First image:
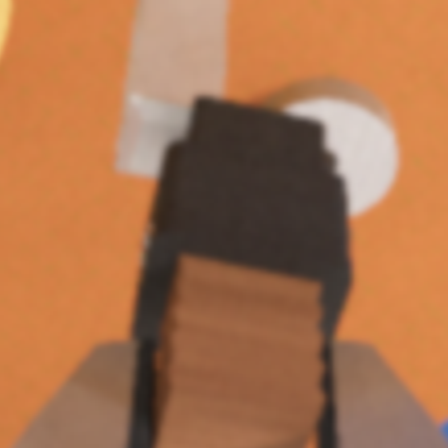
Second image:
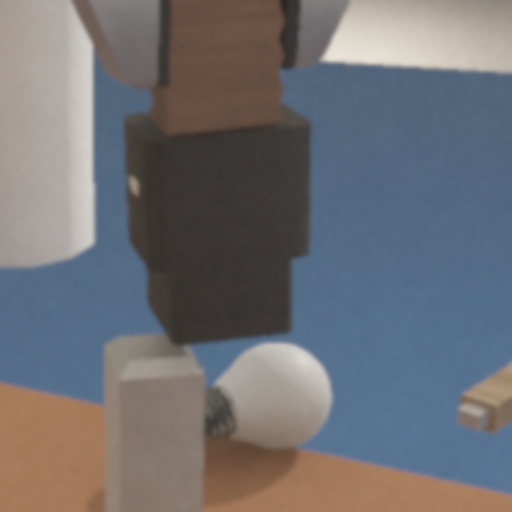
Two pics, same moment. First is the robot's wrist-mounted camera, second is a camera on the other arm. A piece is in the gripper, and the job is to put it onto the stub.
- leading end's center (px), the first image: (246, 161)

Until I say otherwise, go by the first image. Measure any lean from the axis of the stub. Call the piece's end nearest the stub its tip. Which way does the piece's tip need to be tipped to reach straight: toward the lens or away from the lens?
Toward the lens, by 2.0°.

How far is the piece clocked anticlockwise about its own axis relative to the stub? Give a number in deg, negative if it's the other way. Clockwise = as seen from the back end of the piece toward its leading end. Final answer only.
0.7
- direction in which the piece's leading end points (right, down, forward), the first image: [0.02, -0.52, 0.85]

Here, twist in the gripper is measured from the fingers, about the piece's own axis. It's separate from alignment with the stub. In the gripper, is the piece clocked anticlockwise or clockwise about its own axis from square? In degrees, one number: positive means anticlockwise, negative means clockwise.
-13.3
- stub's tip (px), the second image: (153, 346)
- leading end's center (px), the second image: (217, 318)
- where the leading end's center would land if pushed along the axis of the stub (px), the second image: (217, 333)
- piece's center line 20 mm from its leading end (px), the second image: (215, 188)
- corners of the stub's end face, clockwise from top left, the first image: (142, 119), (205, 132), (191, 182), (130, 170)
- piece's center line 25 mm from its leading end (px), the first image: (241, 281)
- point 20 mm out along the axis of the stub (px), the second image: (153, 216)
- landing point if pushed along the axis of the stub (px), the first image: (246, 150)
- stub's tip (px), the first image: (167, 151)
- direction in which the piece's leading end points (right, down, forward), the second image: [0.09, 0.93, 0.36]

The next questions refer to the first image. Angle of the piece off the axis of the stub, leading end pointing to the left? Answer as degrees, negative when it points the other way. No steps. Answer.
-1.3

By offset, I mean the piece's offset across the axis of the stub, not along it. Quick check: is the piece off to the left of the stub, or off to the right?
It's off to the right.
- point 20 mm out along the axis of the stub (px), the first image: (158, 247)
